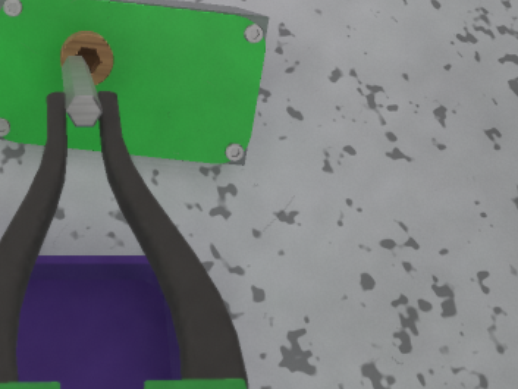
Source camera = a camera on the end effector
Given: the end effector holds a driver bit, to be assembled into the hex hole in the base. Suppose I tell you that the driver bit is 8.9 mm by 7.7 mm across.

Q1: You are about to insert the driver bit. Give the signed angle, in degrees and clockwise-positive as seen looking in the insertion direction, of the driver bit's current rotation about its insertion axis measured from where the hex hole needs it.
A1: -7°
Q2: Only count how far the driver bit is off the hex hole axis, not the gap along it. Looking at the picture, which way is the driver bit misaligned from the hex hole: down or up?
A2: Down
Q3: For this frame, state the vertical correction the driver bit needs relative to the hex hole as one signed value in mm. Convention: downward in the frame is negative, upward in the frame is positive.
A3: +1.2 mm
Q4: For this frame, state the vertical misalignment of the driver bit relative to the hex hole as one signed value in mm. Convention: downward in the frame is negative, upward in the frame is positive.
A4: -1.2 mm
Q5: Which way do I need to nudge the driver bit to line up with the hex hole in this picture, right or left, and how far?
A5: Right, 4.3 mm
